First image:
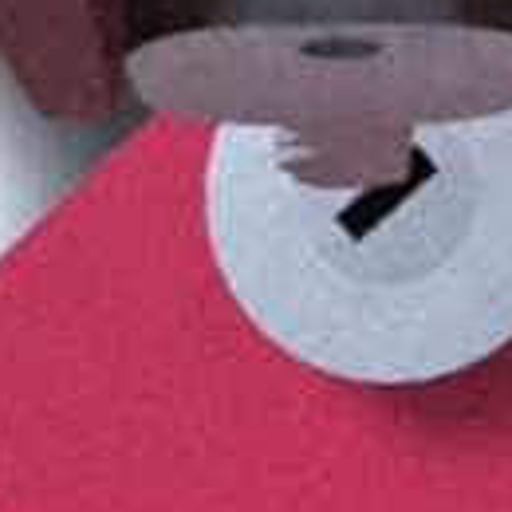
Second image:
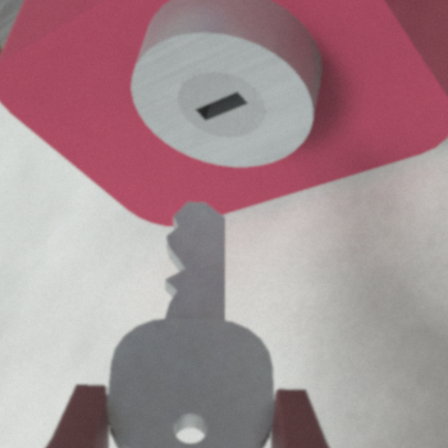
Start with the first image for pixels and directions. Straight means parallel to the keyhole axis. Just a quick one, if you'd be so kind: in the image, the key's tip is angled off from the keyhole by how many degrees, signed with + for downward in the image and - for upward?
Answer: +9°
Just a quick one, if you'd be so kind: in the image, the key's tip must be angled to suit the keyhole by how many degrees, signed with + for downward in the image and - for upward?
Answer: -9°
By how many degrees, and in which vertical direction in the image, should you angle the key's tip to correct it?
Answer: 9° up
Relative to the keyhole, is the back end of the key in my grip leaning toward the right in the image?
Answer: Yes
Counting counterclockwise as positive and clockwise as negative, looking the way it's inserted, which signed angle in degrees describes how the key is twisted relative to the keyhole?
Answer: -40°
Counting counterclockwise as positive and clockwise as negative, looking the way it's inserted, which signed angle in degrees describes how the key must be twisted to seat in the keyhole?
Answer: 40°
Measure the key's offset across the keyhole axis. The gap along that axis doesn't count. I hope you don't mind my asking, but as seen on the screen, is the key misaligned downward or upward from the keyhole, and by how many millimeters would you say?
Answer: Upward, 1.1 mm
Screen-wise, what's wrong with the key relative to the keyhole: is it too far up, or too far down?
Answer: It's too far up on the screen.
